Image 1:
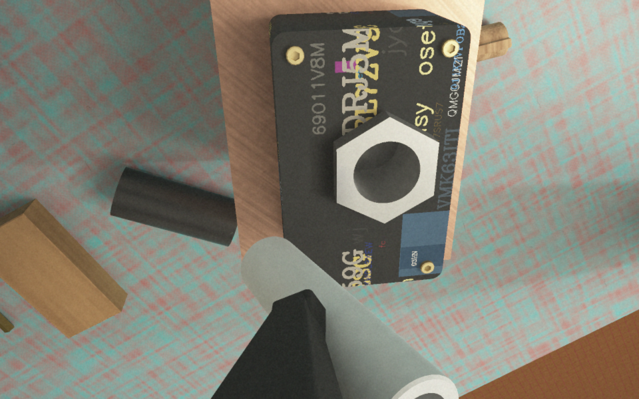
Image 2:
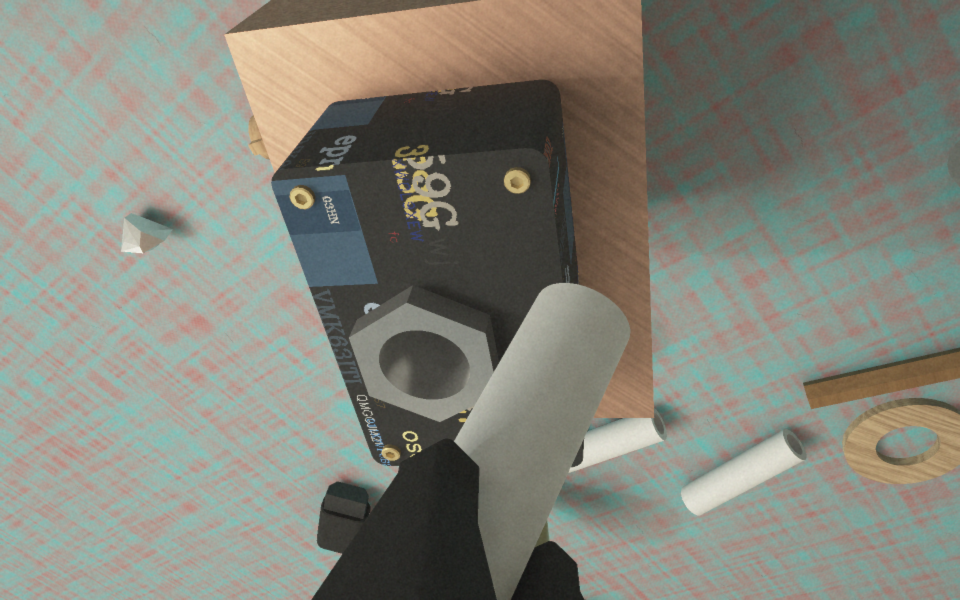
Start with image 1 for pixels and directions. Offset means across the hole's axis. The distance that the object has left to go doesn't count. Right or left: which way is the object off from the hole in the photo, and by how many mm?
Left, 36.6 mm
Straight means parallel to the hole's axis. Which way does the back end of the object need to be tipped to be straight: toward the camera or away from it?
The back end needs to be tipped away from the camera.
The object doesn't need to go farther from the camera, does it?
No, it doesn't.
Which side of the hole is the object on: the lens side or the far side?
the far side
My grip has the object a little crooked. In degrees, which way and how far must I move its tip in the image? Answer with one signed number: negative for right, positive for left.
-22°
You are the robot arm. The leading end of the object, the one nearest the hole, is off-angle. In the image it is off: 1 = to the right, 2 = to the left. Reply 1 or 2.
2
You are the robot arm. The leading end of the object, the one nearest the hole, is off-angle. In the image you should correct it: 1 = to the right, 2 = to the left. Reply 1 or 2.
1
